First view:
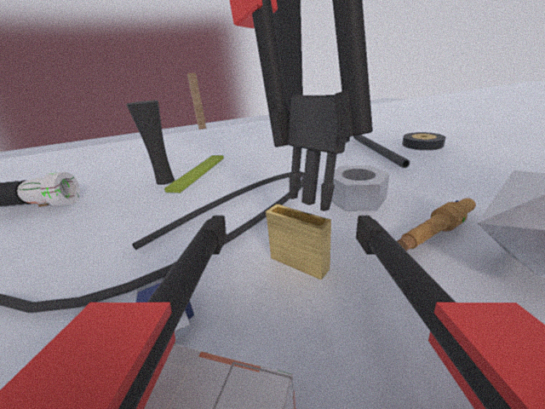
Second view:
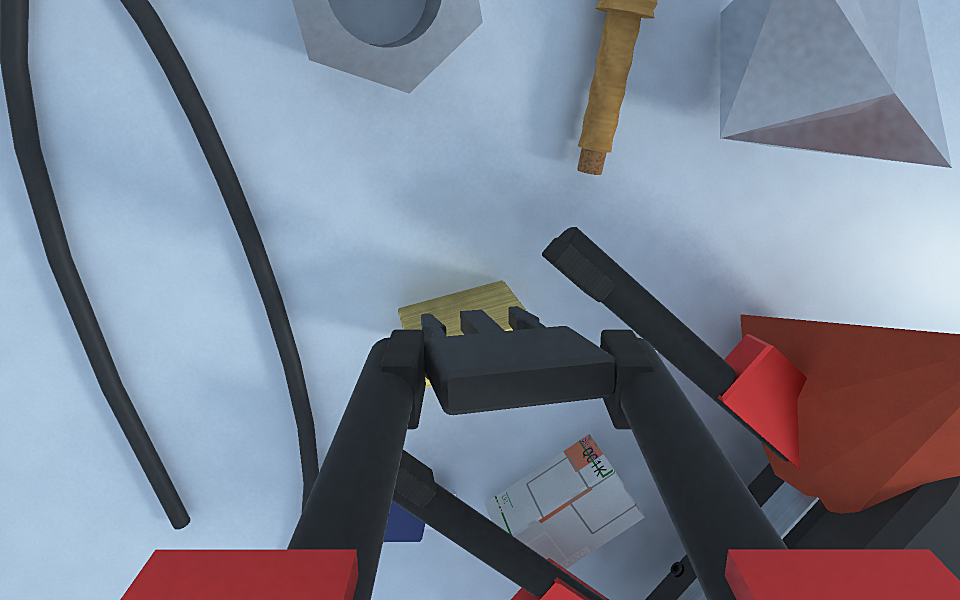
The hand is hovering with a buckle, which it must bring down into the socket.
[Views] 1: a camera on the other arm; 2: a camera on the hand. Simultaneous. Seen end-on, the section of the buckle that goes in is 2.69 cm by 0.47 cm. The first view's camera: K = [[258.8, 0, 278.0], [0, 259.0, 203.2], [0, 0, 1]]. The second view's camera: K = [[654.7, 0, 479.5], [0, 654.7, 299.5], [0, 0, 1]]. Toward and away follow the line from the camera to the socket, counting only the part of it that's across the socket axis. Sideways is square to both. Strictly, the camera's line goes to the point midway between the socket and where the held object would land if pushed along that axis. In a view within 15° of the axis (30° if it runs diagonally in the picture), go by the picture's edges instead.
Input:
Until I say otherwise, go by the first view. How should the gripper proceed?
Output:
Tilt the buckle's rear end 7° left and 9° towards the camera, pivoting on its tip. Roll it 11° counterclockwise, as seen from its rear end. Shift the buckle 5.6 mm left and 9.5 mm towards the camera. Then push it straight in.

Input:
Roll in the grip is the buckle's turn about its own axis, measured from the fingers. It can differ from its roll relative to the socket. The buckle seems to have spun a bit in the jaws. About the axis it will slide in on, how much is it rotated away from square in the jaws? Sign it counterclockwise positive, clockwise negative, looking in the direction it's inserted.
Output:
2°

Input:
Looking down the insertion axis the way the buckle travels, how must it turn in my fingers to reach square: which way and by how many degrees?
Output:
Clockwise, 2 degrees
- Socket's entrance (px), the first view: (297, 215)
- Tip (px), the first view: (308, 203)
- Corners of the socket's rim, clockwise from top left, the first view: (270, 211), (277, 206), (326, 220), (320, 226)
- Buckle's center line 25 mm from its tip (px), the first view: (313, 154)
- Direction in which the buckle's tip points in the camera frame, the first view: [-0.06, 0.94, 0.32]
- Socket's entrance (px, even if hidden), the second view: (478, 355)
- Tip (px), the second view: (470, 319)
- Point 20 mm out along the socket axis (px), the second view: (500, 395)
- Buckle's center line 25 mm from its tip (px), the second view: (495, 345)
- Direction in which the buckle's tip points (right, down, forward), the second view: [-0.22, -0.19, 0.96]
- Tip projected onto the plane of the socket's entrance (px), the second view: (469, 317)
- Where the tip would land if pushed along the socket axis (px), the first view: (308, 206)

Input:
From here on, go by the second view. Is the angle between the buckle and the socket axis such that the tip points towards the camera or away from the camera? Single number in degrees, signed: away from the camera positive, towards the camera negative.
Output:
11
